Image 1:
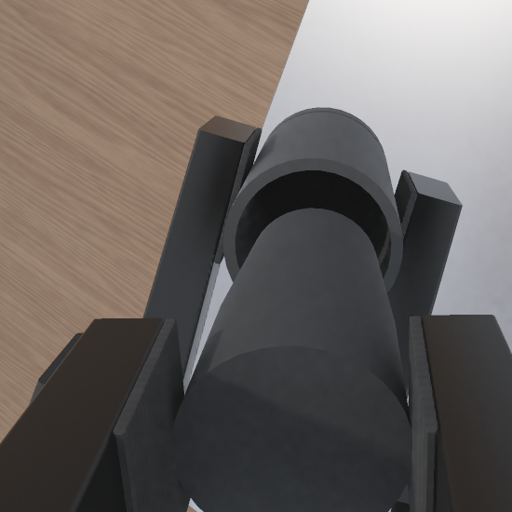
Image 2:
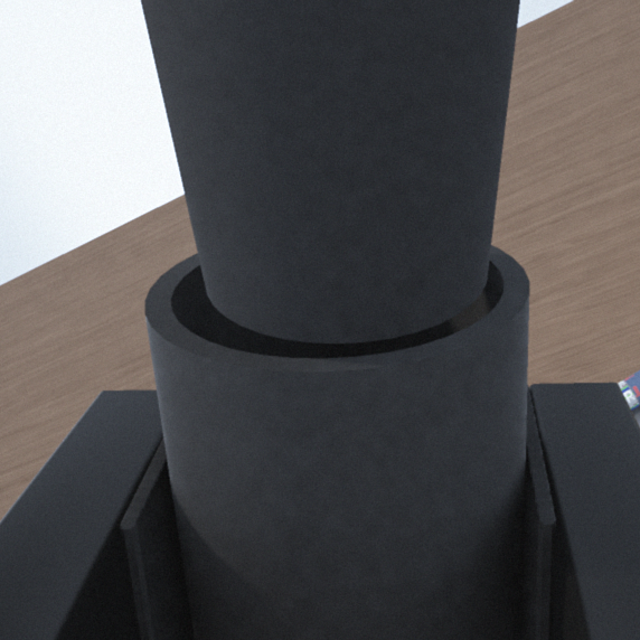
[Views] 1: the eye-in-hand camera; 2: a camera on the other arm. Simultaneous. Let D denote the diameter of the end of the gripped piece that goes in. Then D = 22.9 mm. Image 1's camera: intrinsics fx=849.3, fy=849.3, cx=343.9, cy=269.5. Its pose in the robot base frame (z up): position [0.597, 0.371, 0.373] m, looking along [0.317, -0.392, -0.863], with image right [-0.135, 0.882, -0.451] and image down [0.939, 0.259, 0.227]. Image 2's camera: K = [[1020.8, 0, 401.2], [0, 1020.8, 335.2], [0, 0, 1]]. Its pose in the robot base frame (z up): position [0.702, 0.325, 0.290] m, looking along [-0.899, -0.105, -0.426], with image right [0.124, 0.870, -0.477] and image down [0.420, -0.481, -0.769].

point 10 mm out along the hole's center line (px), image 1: (310, 268)
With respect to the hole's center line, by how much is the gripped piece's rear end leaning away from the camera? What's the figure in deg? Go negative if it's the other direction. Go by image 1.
5.2
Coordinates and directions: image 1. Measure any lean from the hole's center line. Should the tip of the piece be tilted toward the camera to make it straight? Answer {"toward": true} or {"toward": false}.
{"toward": false}
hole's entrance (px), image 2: (338, 284)
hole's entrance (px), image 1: (313, 247)
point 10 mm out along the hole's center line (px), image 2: (329, 146)
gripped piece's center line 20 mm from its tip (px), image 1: (306, 331)
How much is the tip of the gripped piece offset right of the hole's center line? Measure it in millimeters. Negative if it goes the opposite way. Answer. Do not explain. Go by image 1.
0.5
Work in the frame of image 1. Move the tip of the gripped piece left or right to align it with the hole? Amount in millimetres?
0.5 mm left
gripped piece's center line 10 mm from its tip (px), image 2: (339, 129)
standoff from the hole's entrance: 2.0 mm
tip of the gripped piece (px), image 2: (347, 271)
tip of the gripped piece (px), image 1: (313, 268)
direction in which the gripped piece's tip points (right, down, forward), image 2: [0.02, 0.86, 0.51]
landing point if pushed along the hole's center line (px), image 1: (314, 264)
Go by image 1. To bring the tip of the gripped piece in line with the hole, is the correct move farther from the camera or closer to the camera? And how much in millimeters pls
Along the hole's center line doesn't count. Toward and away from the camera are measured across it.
2.7 mm closer
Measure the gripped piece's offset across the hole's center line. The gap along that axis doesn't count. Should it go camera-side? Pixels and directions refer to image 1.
Yes.
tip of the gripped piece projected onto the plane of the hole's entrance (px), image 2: (348, 298)
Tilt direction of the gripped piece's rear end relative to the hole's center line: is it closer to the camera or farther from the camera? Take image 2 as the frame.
closer
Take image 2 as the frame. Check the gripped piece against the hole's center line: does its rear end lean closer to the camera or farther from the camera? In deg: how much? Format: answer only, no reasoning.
5.2° closer
